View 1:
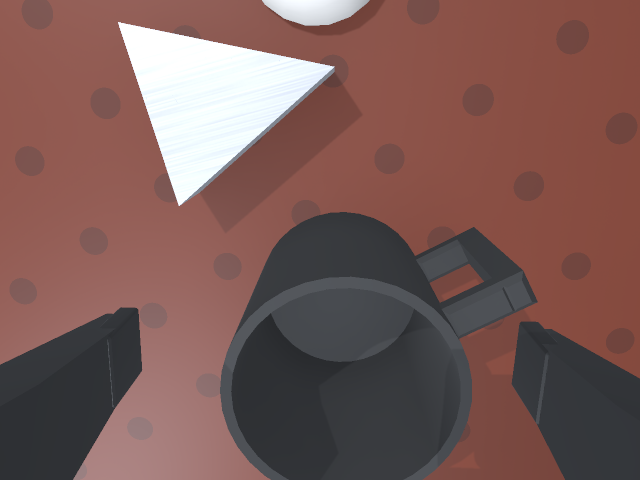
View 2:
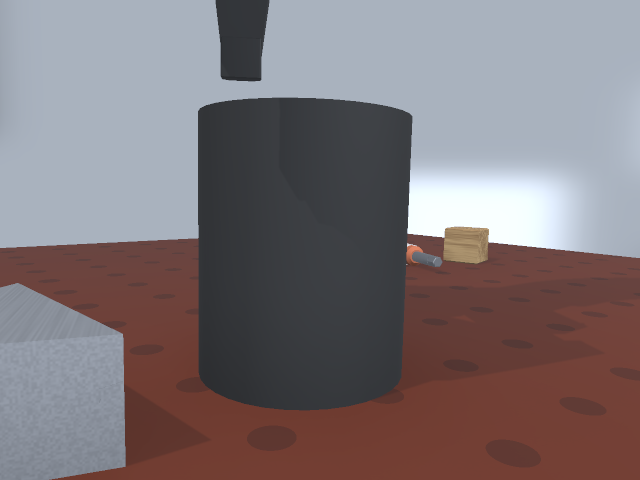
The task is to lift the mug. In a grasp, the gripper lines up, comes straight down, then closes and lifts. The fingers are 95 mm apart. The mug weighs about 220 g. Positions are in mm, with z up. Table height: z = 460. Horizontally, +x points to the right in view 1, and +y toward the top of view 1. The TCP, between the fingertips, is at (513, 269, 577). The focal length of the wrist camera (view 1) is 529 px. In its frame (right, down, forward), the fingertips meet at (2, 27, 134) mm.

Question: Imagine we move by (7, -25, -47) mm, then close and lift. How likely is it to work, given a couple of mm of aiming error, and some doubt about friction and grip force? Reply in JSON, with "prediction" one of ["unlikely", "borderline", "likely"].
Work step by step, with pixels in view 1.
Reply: Open fingertips: (214, 348) and (485, 358)
Their height above the table: 70 mm
Way in: clear.
The fingers overlap it by 24 mm from their tips.
Width at the pads: 75 mm
Once gripped, the pads press on it head-on.
Weight: about 220 g
Center of mass: (356, 318), 10 mm horizontally from the middle of where it's gripped
The pads can hold that.
Answer: {"prediction": "likely"}

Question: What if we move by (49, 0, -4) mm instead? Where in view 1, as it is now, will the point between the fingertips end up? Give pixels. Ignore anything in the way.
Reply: (515, 341)

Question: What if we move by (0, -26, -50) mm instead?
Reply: (328, 351)
